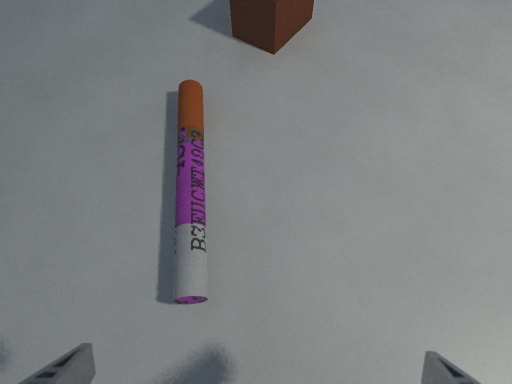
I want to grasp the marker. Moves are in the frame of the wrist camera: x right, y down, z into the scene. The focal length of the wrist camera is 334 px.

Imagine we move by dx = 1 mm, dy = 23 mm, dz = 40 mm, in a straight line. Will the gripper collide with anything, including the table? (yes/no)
no

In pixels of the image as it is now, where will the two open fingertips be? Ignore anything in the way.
[146, 367] and [372, 373]

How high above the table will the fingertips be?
23 mm

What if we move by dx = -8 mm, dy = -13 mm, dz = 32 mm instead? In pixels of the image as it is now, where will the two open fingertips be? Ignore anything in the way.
[116, 278] and [356, 282]

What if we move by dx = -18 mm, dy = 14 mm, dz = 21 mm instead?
[70, 369] and [333, 376]

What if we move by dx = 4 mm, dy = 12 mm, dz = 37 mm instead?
[153, 341] and [384, 346]

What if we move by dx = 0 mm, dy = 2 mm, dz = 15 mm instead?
[117, 340] and [398, 347]
